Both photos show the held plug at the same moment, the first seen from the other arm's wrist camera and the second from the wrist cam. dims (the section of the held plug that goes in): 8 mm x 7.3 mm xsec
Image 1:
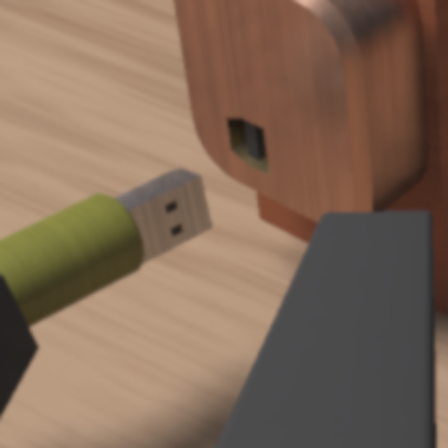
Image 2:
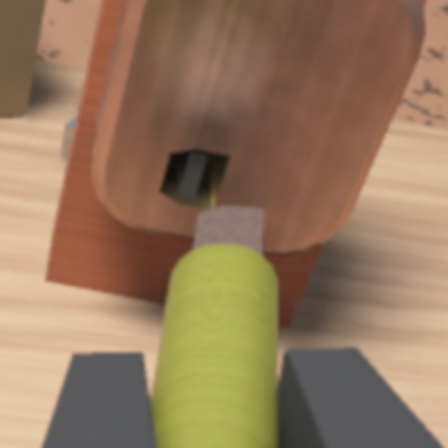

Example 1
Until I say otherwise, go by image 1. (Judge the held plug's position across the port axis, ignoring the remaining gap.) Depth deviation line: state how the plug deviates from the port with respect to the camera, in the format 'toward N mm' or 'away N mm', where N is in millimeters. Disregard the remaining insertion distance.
toward 3.5 mm
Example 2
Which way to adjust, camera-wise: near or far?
Far.
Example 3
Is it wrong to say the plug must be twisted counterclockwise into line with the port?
Yes
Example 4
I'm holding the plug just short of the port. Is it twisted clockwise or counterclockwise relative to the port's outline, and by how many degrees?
Counterclockwise, 11 degrees.
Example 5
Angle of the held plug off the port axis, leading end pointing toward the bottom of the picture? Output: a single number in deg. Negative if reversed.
7
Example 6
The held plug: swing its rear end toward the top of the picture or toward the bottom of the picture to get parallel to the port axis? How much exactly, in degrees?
Down, 7°
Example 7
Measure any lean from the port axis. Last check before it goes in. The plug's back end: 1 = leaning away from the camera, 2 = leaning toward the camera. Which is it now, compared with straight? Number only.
1
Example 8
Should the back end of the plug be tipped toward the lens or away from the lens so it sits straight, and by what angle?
Toward the lens, 2°
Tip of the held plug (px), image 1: [191, 194]
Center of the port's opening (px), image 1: [247, 143]
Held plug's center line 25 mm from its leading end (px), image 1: [35, 272]
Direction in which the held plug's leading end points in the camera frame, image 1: [0.71, -0.43, 0.55]
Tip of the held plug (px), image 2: [227, 236]
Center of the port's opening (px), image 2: [192, 178]
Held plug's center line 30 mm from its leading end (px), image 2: [215, 384]
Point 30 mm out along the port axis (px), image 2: [199, 321]
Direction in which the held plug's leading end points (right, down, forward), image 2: [0.17, -0.59, 0.79]
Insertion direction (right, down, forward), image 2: [0.07, -0.67, 0.74]
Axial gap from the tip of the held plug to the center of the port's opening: 14.3 mm
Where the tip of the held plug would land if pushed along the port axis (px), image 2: [222, 174]
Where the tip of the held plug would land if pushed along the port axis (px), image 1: [264, 143]
